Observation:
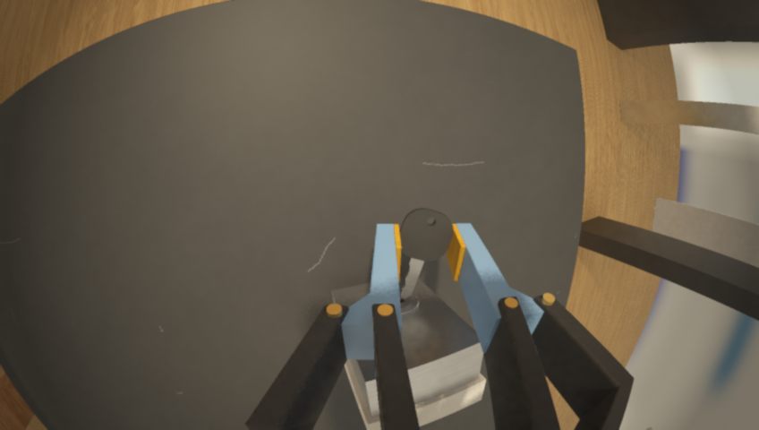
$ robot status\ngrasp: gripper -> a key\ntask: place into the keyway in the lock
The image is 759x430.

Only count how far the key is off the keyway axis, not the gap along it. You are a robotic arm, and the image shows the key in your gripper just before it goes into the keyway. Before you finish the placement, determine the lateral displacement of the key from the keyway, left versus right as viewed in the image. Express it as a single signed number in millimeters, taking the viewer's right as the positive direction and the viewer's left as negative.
+2.9 mm
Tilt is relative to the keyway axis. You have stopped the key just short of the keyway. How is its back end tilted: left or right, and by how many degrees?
Right, 20°
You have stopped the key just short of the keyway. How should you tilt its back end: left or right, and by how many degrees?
Left, 20°
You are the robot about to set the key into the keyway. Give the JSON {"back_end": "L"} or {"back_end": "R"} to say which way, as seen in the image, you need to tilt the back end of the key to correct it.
{"back_end": "L"}
